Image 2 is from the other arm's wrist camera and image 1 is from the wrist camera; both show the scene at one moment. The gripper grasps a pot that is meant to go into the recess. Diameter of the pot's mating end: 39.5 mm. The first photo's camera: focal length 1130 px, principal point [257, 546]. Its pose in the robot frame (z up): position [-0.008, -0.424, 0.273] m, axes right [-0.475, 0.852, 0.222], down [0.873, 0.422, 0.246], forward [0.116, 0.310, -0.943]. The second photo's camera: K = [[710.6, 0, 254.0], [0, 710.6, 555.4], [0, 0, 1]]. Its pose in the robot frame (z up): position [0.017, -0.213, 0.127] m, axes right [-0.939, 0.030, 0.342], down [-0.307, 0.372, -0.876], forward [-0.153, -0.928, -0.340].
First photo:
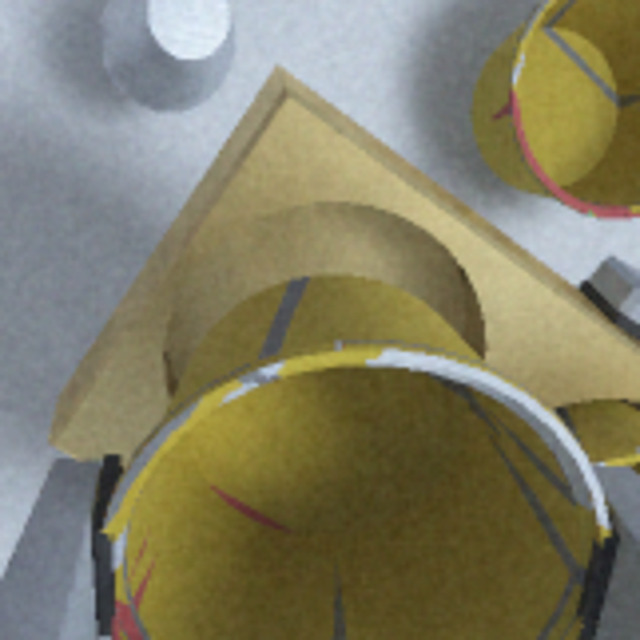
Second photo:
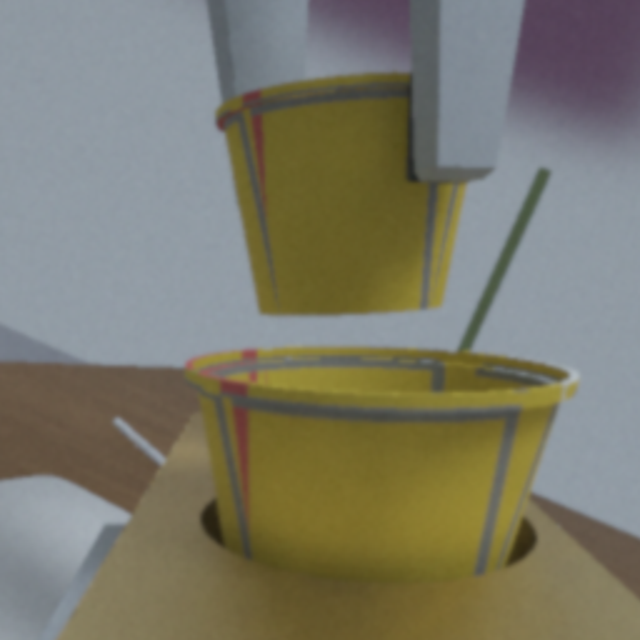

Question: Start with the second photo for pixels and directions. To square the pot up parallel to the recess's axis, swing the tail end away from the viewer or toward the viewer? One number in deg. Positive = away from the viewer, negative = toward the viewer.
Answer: 1
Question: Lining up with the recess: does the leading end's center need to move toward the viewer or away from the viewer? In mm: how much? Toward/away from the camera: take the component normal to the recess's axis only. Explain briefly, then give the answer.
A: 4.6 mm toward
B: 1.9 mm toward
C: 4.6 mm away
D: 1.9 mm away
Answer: The second photo: leading end at [349, 309], recess at [336, 438]
The first photo: leading end at [326, 415], recess at [325, 364]
Let g be the gap along the axis, d the offset away from the second photo's camera, and s the offset to the right in the second photo
s ≈ 1.2 mm
In the second photo it looks 27.9 mm out along the axis: 0.98 g + 0.21 d = 27.9
In the first photo it looks 6.6 mm out along the axis: 0.39 g - 0.76 d - 0.52 s = 6.6
Solving: g = 27.5 mm, d = 4.6 mm
Answer: A
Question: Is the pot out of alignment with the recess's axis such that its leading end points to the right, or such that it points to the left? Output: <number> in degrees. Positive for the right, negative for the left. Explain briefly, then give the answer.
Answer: Leading end at [349, 309]
30 mm back along its center line: [349, 153]
If it were straight, that would be at [357, 153]
The difference has a component of 8.3 px to the left
At about 4.96 px/mm, that's 8.3 / 4.96 = 1.7 mm
Its tail end leans asin(1.7 / 30) = 3° that way, so its leading end points to the right
Answer: 3
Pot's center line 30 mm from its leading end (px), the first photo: [346, 540]
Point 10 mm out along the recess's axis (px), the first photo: [332, 389]
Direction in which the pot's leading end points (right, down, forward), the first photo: [-0.02, -0.56, 0.82]
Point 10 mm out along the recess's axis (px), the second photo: [338, 393]
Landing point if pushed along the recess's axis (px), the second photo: [342, 433]
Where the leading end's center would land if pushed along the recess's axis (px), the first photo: [308, 340]
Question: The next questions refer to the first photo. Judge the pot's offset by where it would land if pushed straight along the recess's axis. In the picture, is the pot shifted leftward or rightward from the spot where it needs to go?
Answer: It's shifted leftward.
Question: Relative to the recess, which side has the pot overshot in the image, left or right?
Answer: Left
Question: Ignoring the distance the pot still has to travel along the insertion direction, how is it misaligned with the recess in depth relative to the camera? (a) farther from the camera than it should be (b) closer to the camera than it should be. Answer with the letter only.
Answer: b
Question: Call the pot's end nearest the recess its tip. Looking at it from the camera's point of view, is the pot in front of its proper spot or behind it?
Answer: front
